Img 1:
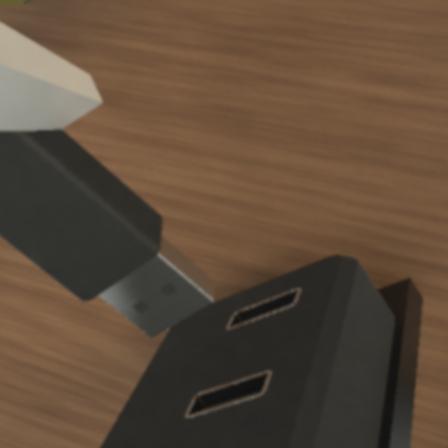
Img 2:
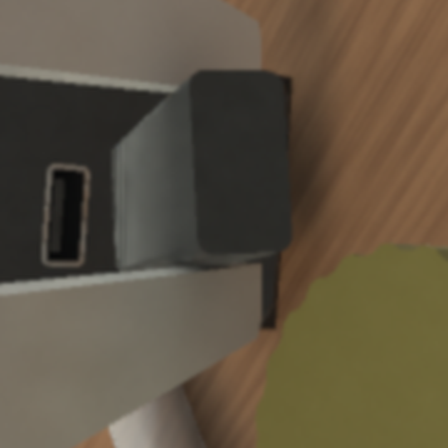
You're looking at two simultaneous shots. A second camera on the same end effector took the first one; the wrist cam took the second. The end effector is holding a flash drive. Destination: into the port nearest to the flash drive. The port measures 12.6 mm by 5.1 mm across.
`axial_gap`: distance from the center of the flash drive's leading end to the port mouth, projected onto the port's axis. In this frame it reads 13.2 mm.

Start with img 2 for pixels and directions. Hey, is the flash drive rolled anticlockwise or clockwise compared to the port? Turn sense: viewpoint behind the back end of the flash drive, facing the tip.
Anticlockwise
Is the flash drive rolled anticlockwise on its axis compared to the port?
Yes
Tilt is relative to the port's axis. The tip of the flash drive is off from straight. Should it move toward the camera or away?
toward
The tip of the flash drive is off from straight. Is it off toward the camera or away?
away
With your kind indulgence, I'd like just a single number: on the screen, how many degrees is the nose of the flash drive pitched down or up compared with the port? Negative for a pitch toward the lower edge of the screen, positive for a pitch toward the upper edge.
-6°
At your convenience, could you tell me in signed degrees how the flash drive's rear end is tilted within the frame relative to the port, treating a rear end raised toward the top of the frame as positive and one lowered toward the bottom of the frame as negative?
+6°
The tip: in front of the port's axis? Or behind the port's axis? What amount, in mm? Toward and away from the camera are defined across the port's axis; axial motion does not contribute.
2.7 mm behind
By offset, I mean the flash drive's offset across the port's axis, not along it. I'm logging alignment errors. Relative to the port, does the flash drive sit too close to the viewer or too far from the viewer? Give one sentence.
It sits too far from the viewer.
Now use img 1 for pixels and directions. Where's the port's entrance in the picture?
(227, 394)
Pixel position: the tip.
(183, 310)
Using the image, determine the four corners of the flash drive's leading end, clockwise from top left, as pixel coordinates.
(153, 317), (214, 279), (214, 301), (152, 339)
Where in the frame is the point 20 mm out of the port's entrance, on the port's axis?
(151, 280)
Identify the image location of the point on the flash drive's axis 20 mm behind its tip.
(83, 227)
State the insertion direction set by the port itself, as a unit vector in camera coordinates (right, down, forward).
[0.55, 0.83, 0.08]
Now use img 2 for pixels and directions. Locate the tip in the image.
(131, 219)
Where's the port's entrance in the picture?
(65, 215)
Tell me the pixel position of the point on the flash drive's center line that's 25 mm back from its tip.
(174, 196)
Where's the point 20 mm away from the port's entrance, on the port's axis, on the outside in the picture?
(139, 220)
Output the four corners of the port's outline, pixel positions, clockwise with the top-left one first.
(51, 167), (86, 170), (79, 263), (44, 261)
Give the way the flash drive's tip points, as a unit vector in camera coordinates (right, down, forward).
[-0.32, 0.09, 0.94]
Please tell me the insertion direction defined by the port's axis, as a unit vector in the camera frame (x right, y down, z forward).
[-0.61, -0.03, 0.79]
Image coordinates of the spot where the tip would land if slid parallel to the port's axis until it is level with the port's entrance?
(84, 216)
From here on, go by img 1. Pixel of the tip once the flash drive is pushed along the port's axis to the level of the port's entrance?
(231, 383)
